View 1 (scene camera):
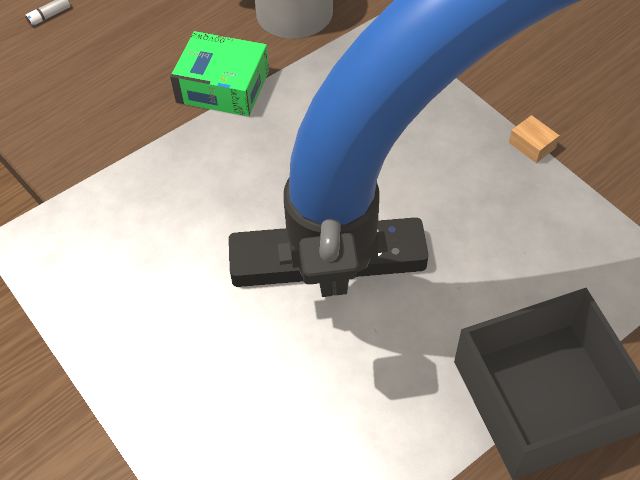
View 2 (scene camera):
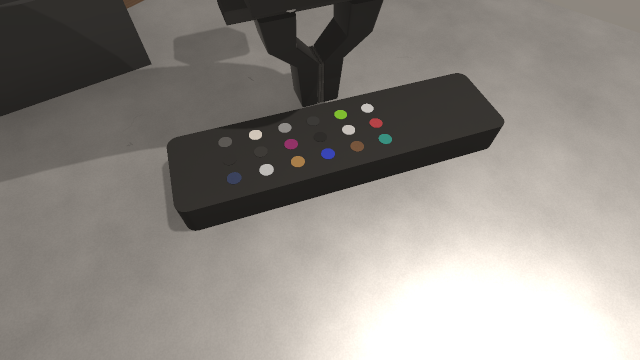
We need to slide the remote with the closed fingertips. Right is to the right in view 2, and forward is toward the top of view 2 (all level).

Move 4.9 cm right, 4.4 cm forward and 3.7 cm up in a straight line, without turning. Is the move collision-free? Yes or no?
Yes
